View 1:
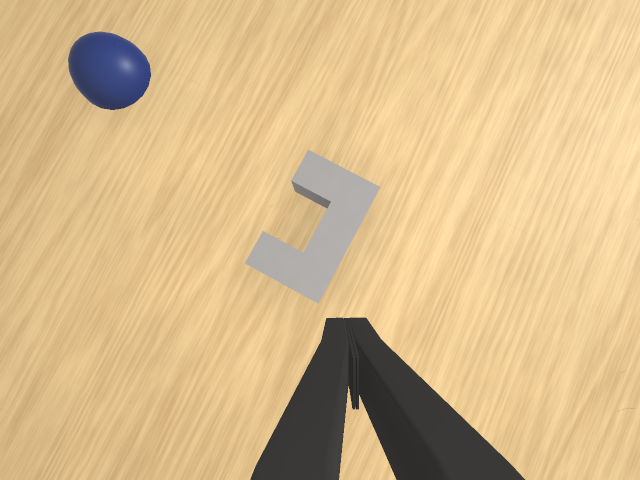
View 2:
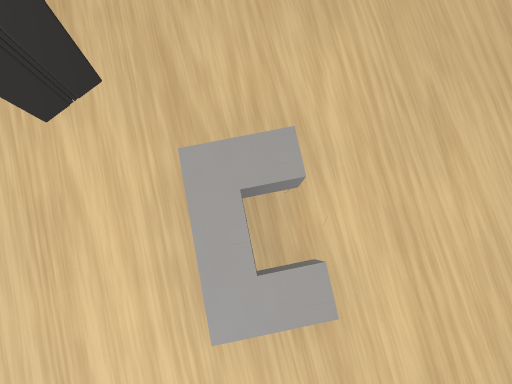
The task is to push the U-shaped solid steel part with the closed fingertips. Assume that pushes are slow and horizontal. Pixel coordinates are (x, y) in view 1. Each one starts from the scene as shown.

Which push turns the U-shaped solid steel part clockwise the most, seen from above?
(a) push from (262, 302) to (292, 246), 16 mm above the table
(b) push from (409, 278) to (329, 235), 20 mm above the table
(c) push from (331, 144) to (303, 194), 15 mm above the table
(a)
